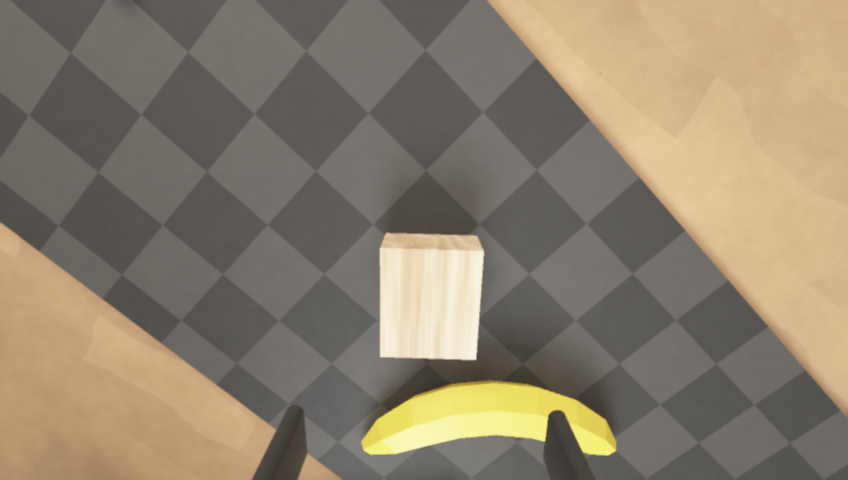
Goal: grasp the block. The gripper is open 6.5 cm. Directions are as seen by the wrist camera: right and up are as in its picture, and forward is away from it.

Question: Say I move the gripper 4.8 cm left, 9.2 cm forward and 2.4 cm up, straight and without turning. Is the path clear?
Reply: No.

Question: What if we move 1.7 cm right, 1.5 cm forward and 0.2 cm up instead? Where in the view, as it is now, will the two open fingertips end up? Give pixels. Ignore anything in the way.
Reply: (374, 400) and (582, 404)

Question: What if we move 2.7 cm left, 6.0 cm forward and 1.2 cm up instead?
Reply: (285, 335) and (438, 337)
